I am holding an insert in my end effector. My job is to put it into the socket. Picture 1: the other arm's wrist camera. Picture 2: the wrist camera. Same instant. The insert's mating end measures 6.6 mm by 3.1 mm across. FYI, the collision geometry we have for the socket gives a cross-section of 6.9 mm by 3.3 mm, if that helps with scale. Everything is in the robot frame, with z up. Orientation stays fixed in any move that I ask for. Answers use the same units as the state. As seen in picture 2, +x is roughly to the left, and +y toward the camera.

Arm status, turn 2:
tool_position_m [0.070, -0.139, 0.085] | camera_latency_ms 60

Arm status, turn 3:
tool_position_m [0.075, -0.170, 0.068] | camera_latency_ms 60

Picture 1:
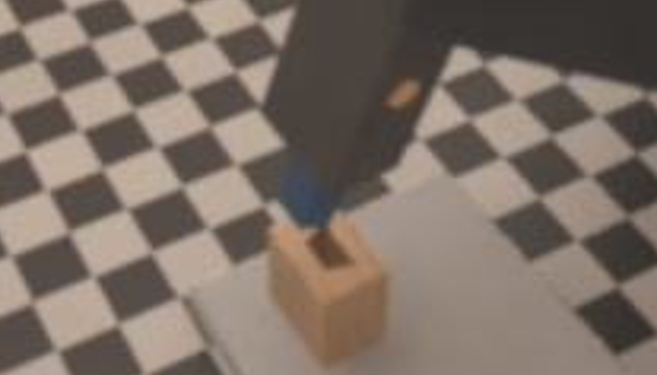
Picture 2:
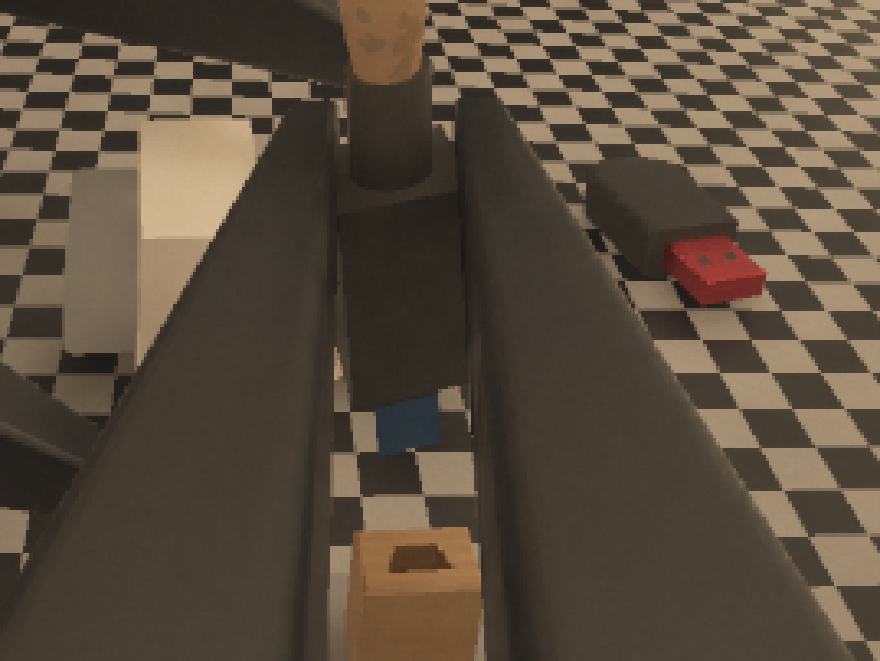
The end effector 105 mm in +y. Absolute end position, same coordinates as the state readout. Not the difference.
[0.075, -0.065, 0.068]
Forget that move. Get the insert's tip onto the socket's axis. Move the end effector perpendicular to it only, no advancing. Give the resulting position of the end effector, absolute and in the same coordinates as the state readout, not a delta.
[0.072, -0.166, 0.068]
